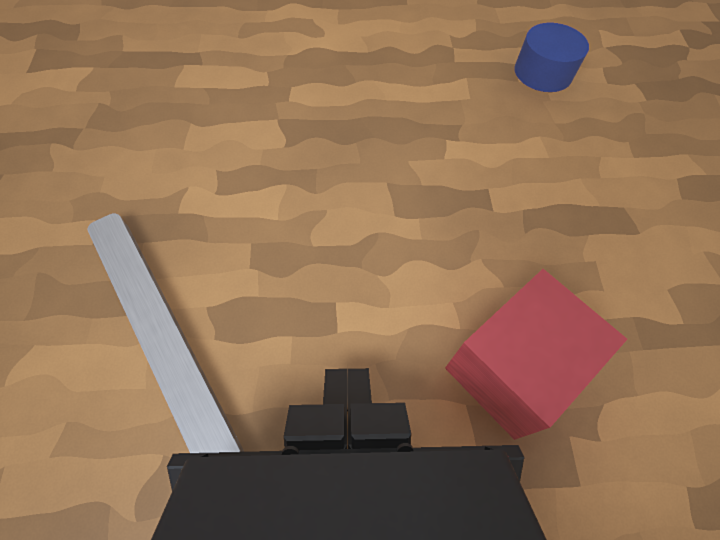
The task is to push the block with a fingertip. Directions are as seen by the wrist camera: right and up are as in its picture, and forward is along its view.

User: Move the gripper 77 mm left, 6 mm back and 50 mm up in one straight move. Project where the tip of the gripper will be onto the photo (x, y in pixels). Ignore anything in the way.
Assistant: [157, 269]

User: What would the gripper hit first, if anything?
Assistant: Nothing
